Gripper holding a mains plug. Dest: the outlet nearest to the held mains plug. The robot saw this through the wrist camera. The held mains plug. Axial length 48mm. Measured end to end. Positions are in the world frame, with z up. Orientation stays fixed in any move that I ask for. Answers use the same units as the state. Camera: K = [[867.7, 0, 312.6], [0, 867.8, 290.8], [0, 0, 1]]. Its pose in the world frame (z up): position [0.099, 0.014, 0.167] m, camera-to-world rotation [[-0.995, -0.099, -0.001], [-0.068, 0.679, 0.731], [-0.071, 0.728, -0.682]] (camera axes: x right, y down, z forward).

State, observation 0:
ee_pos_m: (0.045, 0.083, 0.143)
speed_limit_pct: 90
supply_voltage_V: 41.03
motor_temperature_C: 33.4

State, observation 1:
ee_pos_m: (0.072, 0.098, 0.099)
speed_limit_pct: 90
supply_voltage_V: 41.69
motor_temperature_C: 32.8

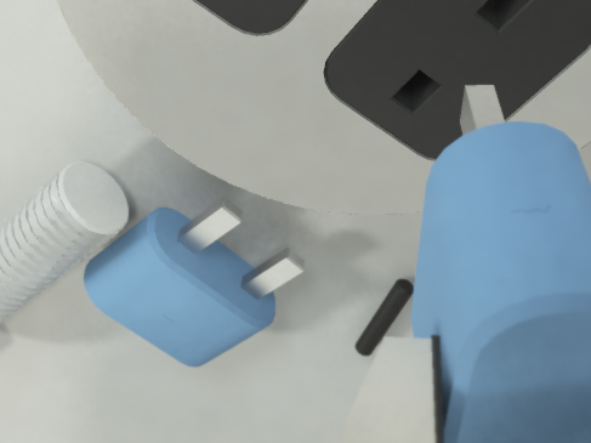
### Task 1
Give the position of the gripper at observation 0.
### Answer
(0.045, 0.083, 0.143)
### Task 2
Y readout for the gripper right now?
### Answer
0.098 m
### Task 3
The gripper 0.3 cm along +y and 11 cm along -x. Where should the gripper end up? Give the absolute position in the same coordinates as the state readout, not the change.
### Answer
(-0.038, 0.101, 0.099)
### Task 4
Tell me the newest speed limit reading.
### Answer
90%
